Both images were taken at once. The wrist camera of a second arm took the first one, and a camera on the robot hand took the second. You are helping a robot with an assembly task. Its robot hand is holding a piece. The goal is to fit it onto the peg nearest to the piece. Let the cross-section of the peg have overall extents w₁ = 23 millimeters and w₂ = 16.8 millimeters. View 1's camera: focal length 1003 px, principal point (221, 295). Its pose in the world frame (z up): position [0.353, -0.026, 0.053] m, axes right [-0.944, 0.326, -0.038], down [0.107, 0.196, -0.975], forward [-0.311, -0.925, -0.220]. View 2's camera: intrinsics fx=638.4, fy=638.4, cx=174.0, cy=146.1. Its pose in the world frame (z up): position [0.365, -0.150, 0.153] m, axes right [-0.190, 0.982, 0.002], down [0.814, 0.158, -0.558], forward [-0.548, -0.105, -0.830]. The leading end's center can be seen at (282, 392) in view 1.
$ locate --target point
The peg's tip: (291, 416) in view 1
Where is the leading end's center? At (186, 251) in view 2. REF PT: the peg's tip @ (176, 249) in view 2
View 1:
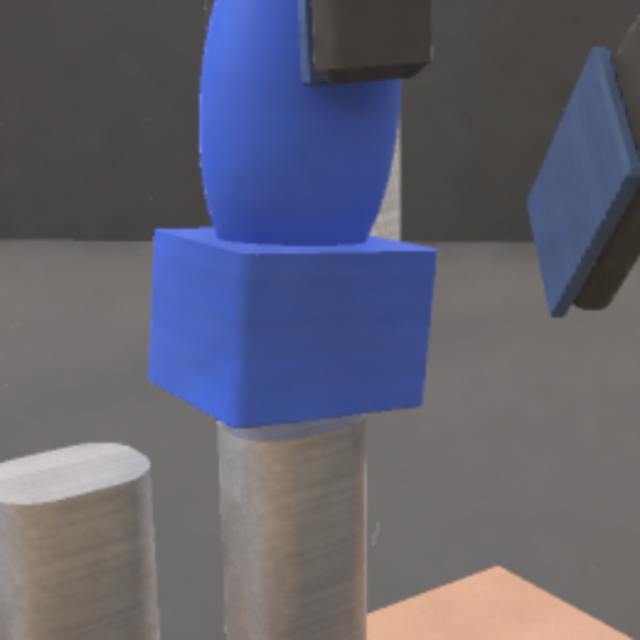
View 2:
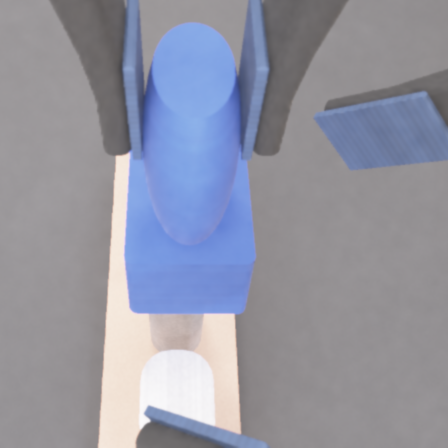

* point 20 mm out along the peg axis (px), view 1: (288, 291)
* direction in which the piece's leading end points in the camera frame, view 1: [-0.06, 0.98, 0.17]

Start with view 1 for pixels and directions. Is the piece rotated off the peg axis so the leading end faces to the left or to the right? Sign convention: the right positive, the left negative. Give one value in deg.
-5

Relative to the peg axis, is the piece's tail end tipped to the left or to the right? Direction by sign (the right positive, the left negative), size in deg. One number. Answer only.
5
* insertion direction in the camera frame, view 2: [0.00, 0.56, 0.83]

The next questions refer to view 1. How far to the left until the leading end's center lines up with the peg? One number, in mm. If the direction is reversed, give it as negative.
-1

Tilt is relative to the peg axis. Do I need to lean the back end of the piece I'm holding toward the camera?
Yes.

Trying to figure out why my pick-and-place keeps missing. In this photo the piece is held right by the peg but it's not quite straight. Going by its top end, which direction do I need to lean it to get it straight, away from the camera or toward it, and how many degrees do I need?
Toward the camera, 3°
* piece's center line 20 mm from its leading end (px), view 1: (292, 261)
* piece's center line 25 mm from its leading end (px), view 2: (188, 193)

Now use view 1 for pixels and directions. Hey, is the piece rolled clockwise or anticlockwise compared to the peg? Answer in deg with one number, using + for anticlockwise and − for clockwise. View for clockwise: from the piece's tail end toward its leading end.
0
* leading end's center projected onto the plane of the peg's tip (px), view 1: (283, 425)
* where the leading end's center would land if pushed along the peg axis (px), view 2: (186, 260)

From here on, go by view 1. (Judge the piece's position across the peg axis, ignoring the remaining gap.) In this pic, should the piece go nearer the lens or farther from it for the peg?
Farther

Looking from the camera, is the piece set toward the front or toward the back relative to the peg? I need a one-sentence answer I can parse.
It is set toward the front.
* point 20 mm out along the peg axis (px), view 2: (177, 213)

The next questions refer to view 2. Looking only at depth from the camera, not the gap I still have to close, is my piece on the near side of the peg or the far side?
It's on the near side.

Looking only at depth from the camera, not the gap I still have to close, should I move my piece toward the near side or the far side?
Toward the far side.

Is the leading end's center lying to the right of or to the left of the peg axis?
right

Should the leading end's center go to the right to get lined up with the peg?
no

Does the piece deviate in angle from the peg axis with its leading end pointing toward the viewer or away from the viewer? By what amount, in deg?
6° toward
